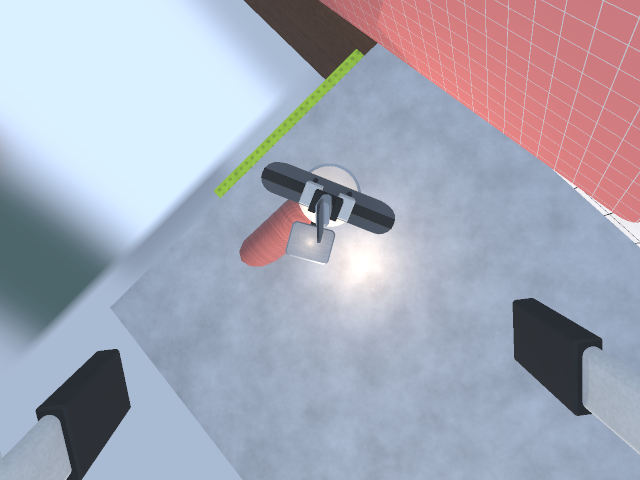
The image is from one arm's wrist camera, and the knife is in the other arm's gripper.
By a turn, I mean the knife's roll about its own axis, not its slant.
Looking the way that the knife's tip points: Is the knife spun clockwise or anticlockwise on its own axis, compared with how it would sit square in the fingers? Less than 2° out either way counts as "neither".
clockwise
